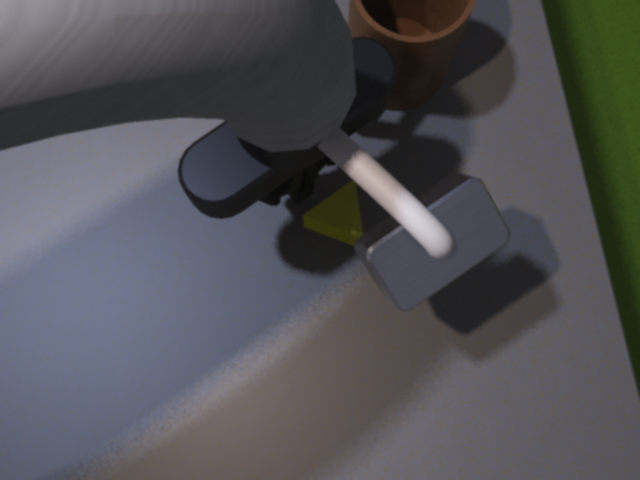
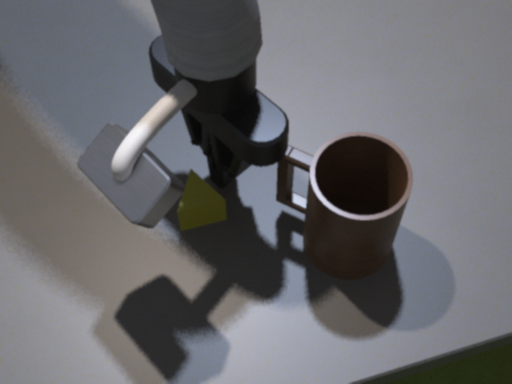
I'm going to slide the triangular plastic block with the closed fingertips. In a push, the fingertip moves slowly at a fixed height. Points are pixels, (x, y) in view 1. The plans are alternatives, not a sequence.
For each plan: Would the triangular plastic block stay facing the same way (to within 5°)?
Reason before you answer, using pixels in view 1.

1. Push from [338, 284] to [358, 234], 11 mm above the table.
Center of mass: [339, 216]
Looking along the push, its line passes 16 mm right of the center of mass.
Pushing on the right turns it counterclockwise.
Answer: No.

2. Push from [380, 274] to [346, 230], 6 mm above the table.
Center of mass: [339, 216]
The line of the push goes through the center of mass.
That leaves almost no lever to turn it.
Answer: Yes.

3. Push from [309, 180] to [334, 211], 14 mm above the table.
Center of mass: [339, 216]
The line of the push goes through the center of mass.
That leaves almost no lever to turn it.
Answer: Yes.

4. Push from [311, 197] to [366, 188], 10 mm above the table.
Center of mass: [339, 216]
Looking along the push, its line passes 18 mm left of the center of mass.
Pushing on the left turns it clockwise.
Answer: No.

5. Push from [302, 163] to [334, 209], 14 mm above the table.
Center of mass: [339, 216]
The line of the push goes through the center of mass.
That leaves almost no lever to turn it.
Answer: Yes.
